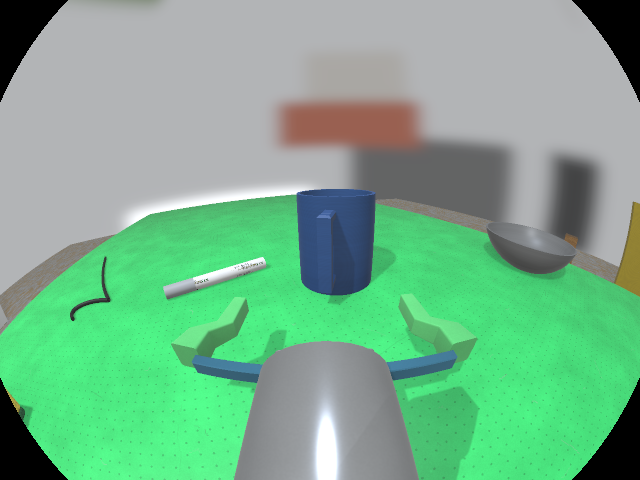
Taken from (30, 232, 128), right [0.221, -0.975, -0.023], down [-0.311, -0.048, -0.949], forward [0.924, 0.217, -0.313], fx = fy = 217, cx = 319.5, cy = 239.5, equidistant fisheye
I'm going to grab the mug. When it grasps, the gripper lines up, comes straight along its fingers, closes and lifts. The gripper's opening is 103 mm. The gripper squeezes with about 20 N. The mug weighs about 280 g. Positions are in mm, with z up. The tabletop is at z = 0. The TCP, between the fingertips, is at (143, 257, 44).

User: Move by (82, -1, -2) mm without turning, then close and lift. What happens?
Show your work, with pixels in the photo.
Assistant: Open fingertips: (290, 260) and (391, 257)
Their height above the table: 43 mm
Way in: clear.
The fingers overlap it by 27 mm from their tips.
Width at the pads: 11 mm
Once gripped, the pads press on it head-on.
Weight: about 280 g
Center of mass: (335, 244)
The pads can hold that.
Answer: It's held firmly, and lifts cleanly.
